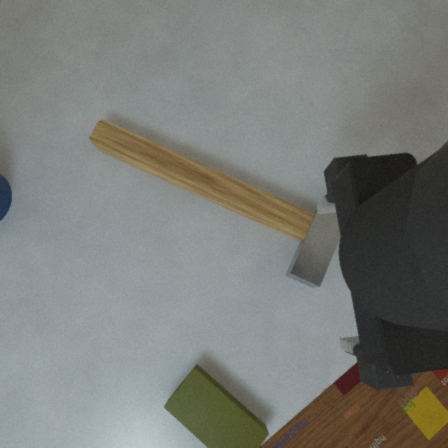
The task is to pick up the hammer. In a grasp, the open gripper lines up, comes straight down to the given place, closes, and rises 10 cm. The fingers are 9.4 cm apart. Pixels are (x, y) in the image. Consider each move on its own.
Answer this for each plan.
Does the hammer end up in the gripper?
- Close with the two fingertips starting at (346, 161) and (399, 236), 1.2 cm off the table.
No
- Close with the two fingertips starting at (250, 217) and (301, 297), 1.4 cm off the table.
No
